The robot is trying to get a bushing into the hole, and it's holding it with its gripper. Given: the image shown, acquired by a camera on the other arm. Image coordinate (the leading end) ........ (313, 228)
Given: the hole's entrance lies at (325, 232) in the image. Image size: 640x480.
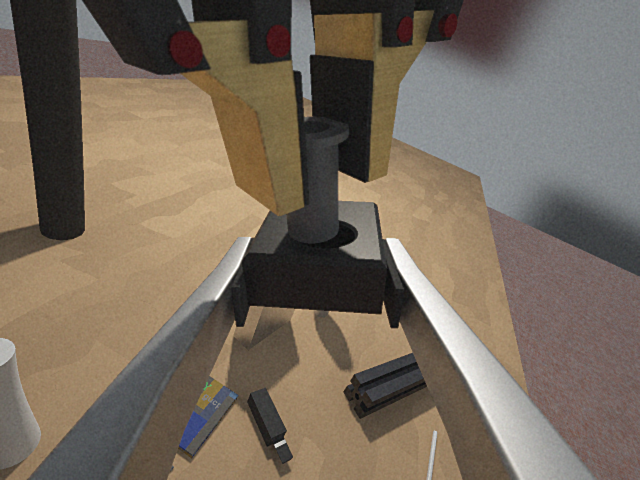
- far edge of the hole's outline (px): (325, 219)
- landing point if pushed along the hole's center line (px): (313, 231)
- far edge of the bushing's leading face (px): (313, 216)
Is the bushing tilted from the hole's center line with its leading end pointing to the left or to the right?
right
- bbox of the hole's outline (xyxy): [295, 219, 355, 246]
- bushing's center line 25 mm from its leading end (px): (308, 144)
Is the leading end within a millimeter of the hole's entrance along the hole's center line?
yes
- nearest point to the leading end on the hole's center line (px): (325, 229)
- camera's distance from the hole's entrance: 10.0 cm
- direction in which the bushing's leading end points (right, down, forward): [0.04, 0.83, 0.56]
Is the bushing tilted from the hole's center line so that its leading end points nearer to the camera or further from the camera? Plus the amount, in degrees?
further, 6 degrees
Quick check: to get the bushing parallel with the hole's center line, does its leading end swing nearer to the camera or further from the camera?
nearer
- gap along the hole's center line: 1.0 mm
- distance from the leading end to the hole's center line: 3.6 mm
